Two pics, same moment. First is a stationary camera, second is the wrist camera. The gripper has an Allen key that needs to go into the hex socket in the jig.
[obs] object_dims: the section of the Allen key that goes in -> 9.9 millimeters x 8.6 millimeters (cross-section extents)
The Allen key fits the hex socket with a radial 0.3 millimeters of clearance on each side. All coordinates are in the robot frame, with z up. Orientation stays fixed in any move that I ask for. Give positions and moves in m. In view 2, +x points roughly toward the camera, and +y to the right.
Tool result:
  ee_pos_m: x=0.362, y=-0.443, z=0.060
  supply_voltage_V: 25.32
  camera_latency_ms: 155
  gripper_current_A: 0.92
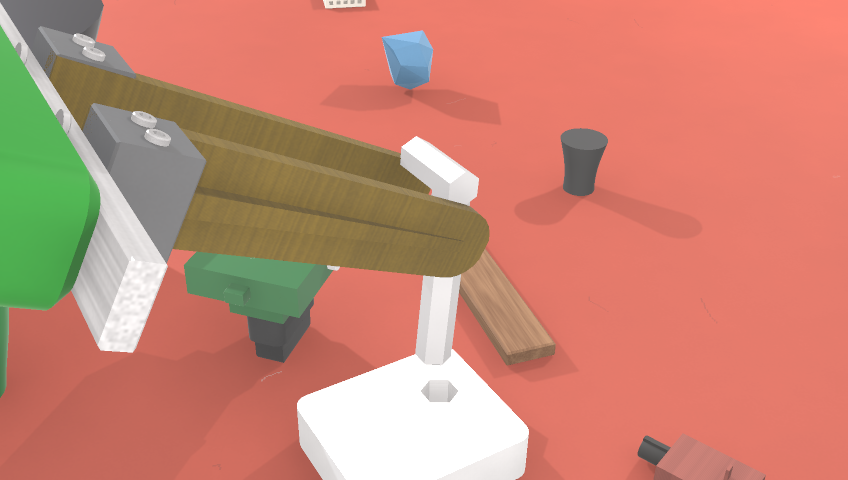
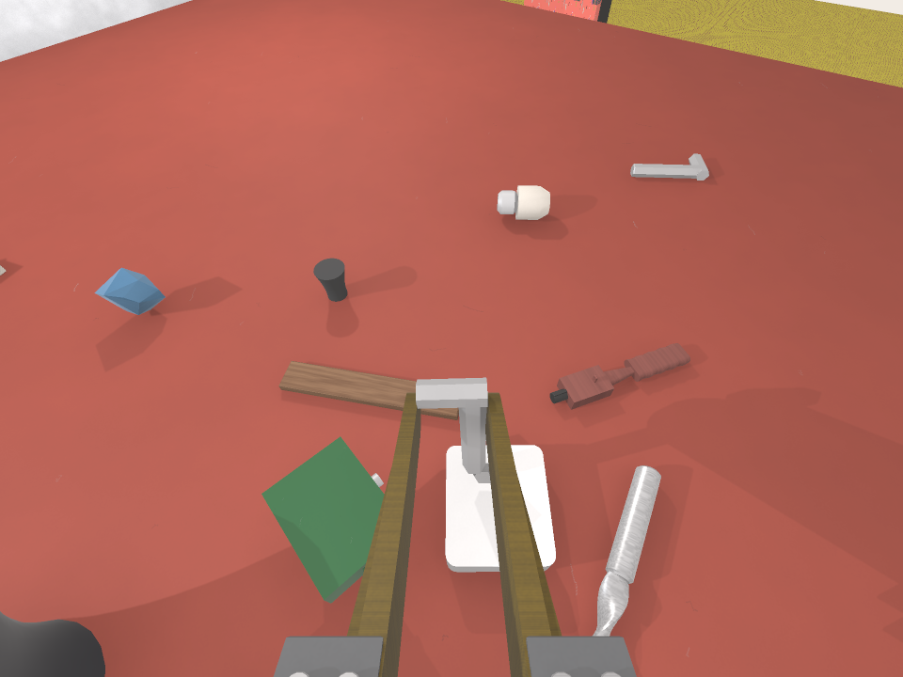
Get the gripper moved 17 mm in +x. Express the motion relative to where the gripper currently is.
x=0.017, y=0.000, z=0.000
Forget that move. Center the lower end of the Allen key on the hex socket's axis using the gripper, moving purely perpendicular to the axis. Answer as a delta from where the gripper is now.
x=0.001, y=0.005, z=0.000
